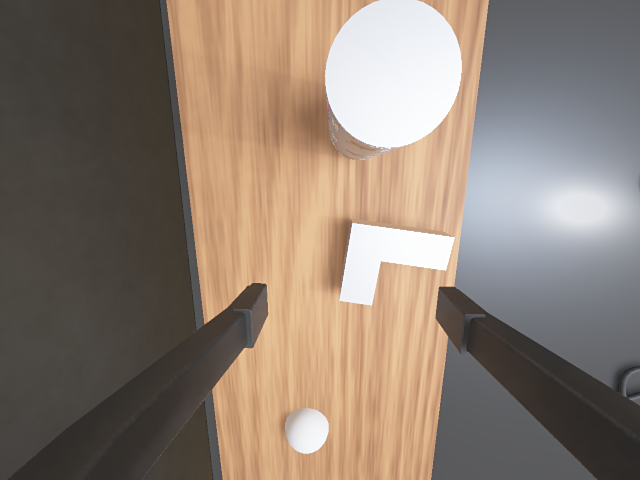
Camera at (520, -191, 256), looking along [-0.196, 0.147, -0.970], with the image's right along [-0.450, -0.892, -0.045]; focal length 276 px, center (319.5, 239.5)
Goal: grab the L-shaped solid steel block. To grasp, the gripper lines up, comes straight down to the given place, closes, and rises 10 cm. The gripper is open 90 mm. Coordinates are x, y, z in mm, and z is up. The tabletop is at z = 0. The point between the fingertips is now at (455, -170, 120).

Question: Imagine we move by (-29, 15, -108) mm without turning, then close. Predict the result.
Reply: It swings in the fingers, since they grip too far from its center of mass.
